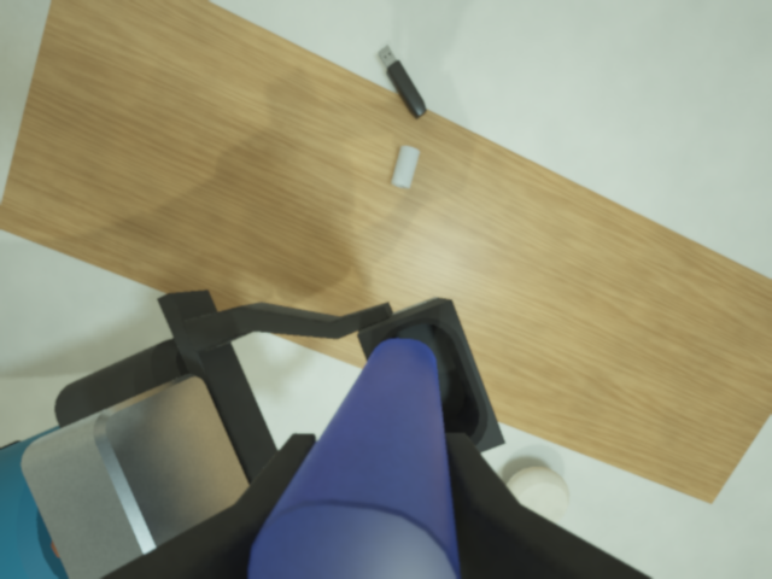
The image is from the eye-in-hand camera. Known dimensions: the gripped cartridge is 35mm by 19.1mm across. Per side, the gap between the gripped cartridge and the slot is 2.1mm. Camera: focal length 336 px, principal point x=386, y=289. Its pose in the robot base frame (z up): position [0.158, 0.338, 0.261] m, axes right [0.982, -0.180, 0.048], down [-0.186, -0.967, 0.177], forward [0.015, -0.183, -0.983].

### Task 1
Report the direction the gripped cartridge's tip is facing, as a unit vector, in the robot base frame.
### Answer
[0.14, -0.14, -0.98]
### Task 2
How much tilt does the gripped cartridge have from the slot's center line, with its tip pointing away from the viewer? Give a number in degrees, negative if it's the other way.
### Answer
-1
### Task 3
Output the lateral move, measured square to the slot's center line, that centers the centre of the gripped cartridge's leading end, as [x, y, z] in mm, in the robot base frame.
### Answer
[9.2, -0.4, 0.1]
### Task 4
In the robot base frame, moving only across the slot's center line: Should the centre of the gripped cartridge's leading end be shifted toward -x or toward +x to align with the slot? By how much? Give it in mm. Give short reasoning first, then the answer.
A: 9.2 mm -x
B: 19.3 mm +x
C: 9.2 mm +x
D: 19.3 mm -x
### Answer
Move to the right ≈ 9.1 mm, along [0.99, 0.14, -0.03]
Move away from the viewer ≈ 1.7 mm, along [0.14, -0.97, 0.17]
x: 9.1 × 0.99 + 1.7 × 0.14 = 9.2 mm
Final answer: C
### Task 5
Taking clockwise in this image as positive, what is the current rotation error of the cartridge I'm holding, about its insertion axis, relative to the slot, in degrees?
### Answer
+22°
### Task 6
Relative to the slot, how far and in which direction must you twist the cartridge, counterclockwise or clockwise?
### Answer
Twist it 22° counterclockwise.
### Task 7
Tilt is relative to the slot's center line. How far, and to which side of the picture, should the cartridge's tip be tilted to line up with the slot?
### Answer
8° to the left
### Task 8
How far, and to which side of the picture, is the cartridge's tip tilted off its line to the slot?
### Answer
8° to the right
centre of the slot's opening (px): x=431, y=389
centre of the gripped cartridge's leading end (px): x=402, y=398
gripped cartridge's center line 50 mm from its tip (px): x=377, y=534
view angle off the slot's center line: 19°
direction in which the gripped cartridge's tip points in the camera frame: [0.12, -0.06, 0.99]
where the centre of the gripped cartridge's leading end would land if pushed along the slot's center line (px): x=401, y=394
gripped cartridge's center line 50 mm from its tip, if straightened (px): x=425, y=516
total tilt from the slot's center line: 8°
